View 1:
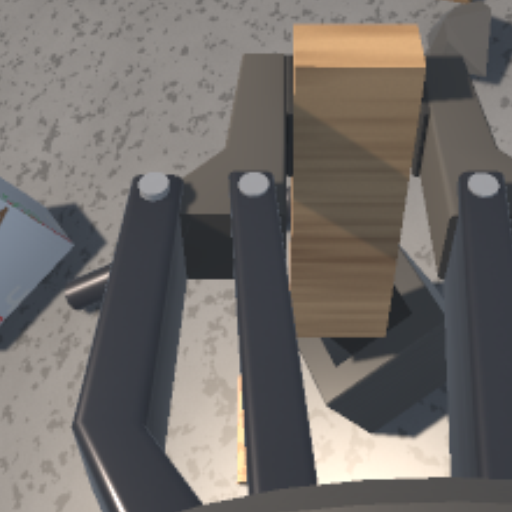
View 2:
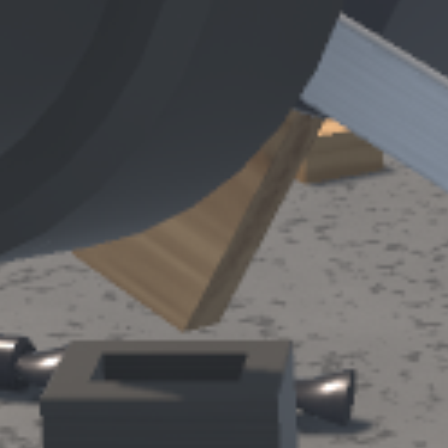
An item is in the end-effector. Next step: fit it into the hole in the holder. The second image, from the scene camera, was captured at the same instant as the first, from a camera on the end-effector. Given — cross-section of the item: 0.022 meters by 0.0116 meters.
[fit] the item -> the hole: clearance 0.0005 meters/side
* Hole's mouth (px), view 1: (361, 319)
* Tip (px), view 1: (336, 315)
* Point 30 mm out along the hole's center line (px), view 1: (312, 276)
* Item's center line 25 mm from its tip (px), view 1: (341, 249)
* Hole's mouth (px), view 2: (169, 366)
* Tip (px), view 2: (145, 288)
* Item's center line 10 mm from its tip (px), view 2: (173, 233)
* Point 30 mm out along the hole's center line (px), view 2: (158, 180)
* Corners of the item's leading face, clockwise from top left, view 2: (71, 253), (109, 246), (218, 323), (182, 332)
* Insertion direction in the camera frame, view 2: [0.06, 0.98, 0.21]
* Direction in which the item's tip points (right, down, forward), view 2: [-0.42, 0.87, 0.26]
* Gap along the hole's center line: 13.5 mm
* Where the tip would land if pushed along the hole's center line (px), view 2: (150, 372)
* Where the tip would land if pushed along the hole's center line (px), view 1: (357, 333)

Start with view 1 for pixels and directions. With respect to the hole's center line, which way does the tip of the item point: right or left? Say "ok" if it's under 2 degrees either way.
Left

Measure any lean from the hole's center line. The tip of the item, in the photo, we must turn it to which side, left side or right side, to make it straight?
right

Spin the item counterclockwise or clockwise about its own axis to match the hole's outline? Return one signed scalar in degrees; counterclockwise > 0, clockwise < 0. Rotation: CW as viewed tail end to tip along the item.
+23

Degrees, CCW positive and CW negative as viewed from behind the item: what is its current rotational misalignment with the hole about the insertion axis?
-23°

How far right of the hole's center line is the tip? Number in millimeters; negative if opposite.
-1.3

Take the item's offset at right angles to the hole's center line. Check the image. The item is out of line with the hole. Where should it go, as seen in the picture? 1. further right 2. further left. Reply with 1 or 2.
1

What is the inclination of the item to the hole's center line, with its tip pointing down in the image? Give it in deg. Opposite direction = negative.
+13

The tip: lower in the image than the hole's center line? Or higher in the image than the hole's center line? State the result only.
Lower

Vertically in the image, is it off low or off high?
Low

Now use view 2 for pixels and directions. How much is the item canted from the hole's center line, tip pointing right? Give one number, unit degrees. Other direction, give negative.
-29
